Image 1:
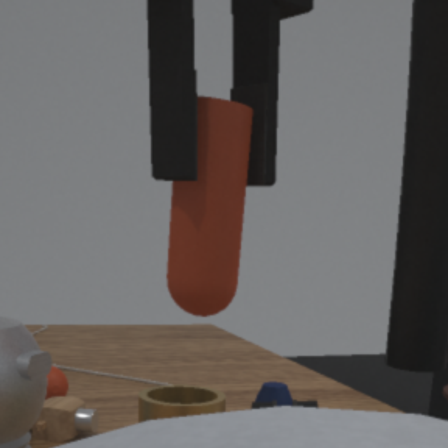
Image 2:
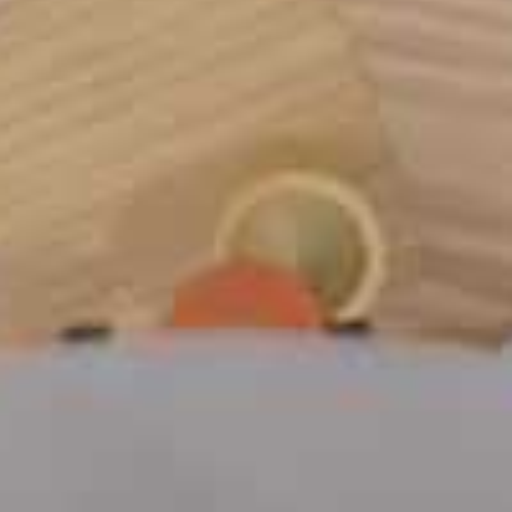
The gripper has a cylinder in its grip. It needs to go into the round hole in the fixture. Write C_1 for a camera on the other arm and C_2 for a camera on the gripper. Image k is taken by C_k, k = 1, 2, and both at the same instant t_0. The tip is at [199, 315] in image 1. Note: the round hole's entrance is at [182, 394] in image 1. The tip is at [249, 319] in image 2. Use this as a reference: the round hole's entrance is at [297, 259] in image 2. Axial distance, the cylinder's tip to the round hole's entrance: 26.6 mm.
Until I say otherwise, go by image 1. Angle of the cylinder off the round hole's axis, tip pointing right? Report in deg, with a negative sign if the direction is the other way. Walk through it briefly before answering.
Tip at [199, 315]
50 mm back along its center line: [211, 161]
If it were straight, that would be at [202, 160]
The difference has a component of 8.7 px right
At about 3.1 px/mm, that's 8.7 / 3.1 = 2.8 mm
Its tail end leans asin(2.8 / 50) = 3° that way, so its tip points left
=> -3
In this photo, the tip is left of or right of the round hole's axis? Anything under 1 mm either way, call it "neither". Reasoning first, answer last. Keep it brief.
Tip at [199, 315], round hole at [182, 394]
Gap along the axis ≈ 26.6 mm
Pushed straight in, it lands at [198, 390]
Its miss has a component of 15.9 px right
Scale that way ≈ 2.86 px/mm
Offset = 15.9 / 2.86 = 5.6 mm
=> right
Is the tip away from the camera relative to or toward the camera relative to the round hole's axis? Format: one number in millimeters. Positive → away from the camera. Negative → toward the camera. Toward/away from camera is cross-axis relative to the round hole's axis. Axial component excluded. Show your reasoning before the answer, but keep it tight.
Image 1: tip at [199, 315], round hole at [182, 394]
Image 2: tip at [249, 319], round hole at [297, 259]
Let g be the gap along the axis, d the offset away from image 1's camera, and s the offset to the right in image 1
s ≈ 5.6 mm
In image 1 it looks 27.6 mm out along the axis: 0.97 g + 0.24 d = 27.6
In image 2 it looks 7.6 mm out along the axis: 0.21 g + 0.73 d - 0.65 s = 7.6
Solving: g = 26.5 mm, d = 7.8 mm
=> 7.8
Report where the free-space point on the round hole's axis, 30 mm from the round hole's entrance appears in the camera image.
[183, 307]
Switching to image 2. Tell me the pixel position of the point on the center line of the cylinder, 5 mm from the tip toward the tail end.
[247, 328]
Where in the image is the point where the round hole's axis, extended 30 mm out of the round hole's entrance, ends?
[305, 301]
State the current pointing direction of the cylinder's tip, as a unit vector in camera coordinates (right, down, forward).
[0.06, -0.33, 0.94]
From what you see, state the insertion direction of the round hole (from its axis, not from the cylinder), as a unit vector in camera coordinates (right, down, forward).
[-0.01, -0.33, 0.94]
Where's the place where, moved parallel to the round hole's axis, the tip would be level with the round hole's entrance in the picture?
[248, 280]
